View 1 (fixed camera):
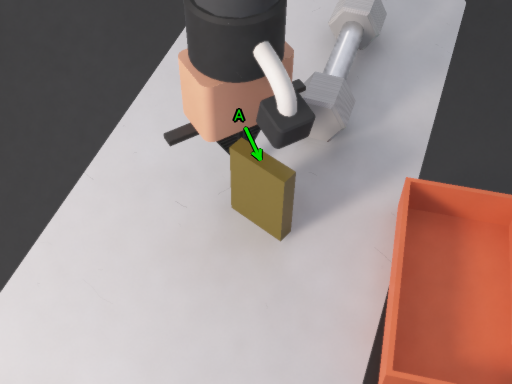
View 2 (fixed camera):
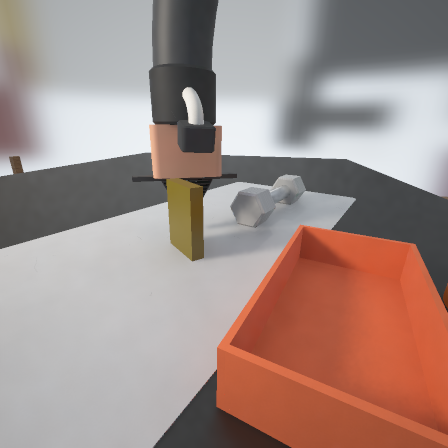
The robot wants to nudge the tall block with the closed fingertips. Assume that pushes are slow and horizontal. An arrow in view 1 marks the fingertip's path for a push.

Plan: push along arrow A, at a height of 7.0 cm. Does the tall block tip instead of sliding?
Yes.
